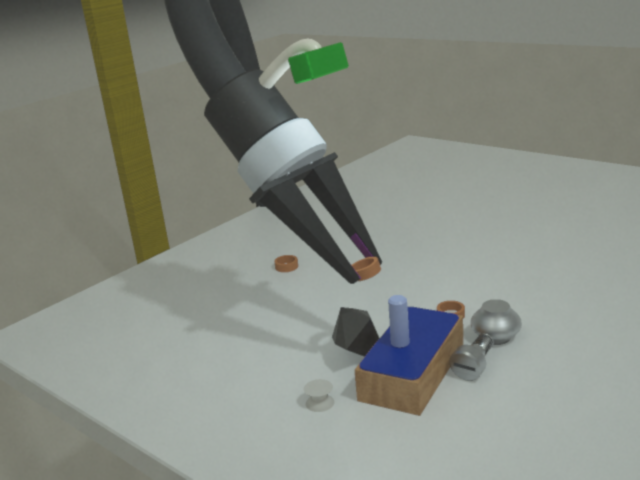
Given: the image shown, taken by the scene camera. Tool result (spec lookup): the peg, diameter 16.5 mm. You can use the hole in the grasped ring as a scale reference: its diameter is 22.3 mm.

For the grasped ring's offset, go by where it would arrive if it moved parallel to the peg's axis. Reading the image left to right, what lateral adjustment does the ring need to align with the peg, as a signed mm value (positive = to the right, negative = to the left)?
+26 mm
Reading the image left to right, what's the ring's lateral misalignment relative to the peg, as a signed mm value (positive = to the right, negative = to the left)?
-26 mm
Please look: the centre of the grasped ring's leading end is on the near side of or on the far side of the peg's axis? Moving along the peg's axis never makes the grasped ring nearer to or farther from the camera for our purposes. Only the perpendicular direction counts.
Far side
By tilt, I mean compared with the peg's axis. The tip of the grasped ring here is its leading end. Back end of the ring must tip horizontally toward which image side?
Right
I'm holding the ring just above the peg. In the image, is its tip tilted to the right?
Yes
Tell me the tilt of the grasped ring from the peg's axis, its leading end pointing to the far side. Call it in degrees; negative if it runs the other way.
-6
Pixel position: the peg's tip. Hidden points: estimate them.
[397, 298]
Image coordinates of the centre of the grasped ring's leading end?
[366, 274]
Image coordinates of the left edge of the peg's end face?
[390, 298]
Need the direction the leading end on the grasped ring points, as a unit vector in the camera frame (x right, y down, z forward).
[0.37, 0.89, 0.26]
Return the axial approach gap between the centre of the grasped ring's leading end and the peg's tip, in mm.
10
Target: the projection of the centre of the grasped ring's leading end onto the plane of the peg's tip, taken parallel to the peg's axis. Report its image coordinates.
[367, 284]
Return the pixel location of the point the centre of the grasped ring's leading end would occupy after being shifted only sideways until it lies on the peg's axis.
[396, 287]
